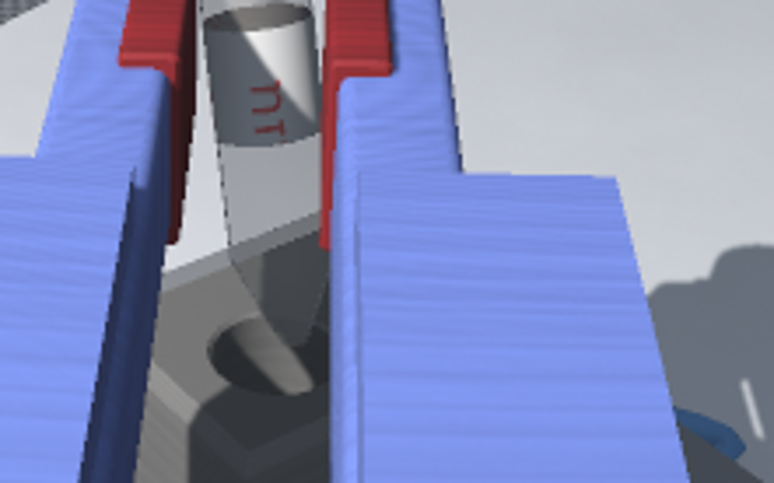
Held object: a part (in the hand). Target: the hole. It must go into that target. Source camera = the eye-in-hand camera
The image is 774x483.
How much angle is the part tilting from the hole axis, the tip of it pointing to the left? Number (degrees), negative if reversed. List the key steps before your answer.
Tip at (293, 341)
30 mm back along its center line: (266, 92)
If it were straight, that would be at (304, 119)
The difference has a component of 39.9 px to the left
At about 9.26 px/mm, that's 39.9 / 9.26 = 4.3 mm
Its back end leans asin(4.3 / 30) = 8° that way, so its tip points to the right
So: -8
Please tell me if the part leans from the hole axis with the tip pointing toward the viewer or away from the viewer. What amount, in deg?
15 degrees toward
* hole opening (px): (275, 351)
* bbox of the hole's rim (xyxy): [211, 312, 339, 391]
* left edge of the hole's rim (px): (211, 348)
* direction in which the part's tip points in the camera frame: [0.12, 0.98, 0.15]
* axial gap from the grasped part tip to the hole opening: 1.7 mm
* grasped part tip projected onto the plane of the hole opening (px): (292, 352)
